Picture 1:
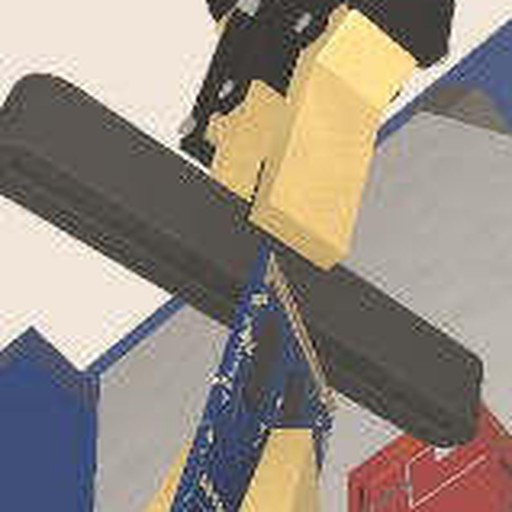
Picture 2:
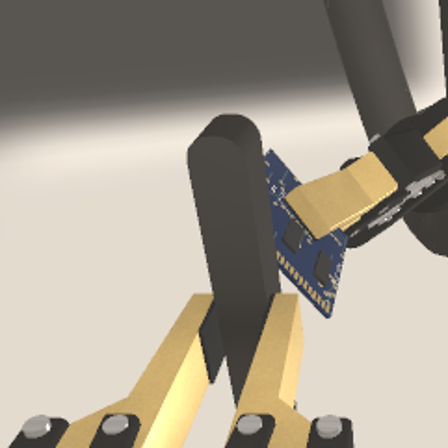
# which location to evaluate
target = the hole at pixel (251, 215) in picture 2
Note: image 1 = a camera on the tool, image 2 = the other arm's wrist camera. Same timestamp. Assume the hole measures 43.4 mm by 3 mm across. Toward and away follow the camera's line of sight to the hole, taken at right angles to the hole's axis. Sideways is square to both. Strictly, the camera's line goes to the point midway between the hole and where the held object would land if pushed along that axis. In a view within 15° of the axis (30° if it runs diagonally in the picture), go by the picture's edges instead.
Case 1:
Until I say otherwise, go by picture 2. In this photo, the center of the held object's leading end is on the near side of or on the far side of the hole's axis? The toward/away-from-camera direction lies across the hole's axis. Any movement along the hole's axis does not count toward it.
Far side
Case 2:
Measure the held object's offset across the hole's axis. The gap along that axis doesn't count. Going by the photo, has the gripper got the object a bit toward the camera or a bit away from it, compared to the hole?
A bit away from the camera, 14.0 mm.
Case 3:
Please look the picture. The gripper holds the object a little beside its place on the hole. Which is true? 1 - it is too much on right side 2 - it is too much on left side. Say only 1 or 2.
1
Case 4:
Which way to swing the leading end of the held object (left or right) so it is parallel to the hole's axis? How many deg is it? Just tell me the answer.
1 deg right
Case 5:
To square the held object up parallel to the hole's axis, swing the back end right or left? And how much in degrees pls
1 deg left
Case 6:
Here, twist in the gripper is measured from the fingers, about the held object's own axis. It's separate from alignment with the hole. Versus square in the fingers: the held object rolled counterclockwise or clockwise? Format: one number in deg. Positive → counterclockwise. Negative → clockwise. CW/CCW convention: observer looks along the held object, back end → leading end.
6
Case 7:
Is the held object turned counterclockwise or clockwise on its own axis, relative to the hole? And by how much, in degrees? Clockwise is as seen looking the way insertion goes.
36 deg clockwise
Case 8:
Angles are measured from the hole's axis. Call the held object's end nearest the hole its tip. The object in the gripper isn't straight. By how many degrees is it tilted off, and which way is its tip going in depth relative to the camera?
2°, tip toward the camera
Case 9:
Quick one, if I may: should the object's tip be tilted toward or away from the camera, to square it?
Away
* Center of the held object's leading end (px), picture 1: [301, 331]
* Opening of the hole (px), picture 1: [364, 378]
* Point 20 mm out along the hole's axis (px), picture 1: [347, 472]
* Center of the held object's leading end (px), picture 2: [281, 268]
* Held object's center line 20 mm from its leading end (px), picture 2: [293, 236]
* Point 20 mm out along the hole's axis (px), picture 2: [266, 183]
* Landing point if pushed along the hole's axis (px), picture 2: [279, 273]
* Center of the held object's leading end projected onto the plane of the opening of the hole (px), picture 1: [304, 318]
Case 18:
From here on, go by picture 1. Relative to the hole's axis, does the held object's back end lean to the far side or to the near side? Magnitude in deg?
1 deg to the near side
